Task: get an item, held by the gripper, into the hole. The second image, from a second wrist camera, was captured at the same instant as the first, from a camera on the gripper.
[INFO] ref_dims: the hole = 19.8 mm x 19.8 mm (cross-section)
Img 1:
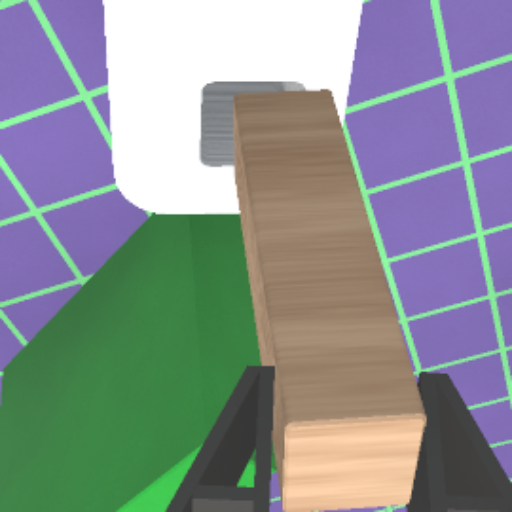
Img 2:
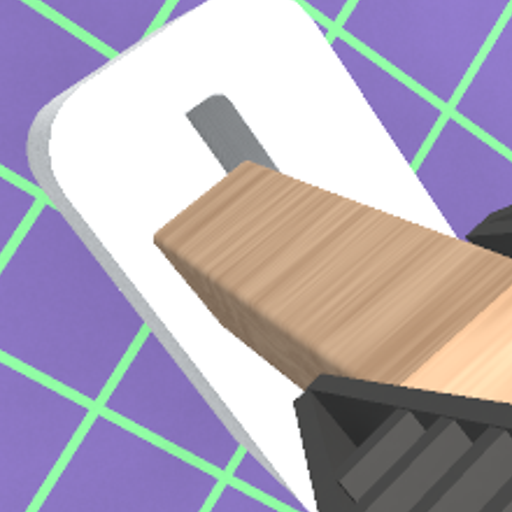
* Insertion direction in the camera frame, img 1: [-0.08, -0.81, 0.58]
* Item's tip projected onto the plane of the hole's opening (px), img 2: (218, 239)
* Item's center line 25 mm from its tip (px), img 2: (295, 279)
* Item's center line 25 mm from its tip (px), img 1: (298, 215)
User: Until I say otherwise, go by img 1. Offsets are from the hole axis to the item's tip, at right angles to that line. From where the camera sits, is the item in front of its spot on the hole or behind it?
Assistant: in front
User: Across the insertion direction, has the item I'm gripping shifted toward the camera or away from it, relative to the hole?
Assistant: It has shifted toward the camera.
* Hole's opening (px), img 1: (252, 129)
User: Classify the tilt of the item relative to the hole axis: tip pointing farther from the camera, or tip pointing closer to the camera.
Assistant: Farther
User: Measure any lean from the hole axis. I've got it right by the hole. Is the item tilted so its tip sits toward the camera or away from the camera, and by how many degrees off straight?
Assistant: Tip away from the camera, 7°
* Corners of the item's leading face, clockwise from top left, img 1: (235, 94), (329, 90), (324, 172), (236, 177)
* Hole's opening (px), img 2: (208, 180)
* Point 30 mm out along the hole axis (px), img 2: (255, 185)
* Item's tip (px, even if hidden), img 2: (236, 244)
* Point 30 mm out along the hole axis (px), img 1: (266, 237)
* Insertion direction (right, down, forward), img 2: [-0.39, -0.08, 0.92]
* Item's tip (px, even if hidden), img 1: (281, 135)
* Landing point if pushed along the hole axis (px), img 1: (275, 94)
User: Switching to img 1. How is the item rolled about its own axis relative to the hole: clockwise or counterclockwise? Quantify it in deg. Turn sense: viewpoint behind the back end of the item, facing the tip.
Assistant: 3° counterclockwise
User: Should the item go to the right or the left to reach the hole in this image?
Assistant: The left
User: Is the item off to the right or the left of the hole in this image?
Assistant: The right
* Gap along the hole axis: 11.8 mm
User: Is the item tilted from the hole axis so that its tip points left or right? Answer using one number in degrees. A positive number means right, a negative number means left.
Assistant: -1
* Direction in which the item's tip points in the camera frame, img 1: [-0.09, -0.73, 0.68]
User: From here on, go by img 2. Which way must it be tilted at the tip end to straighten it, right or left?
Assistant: right
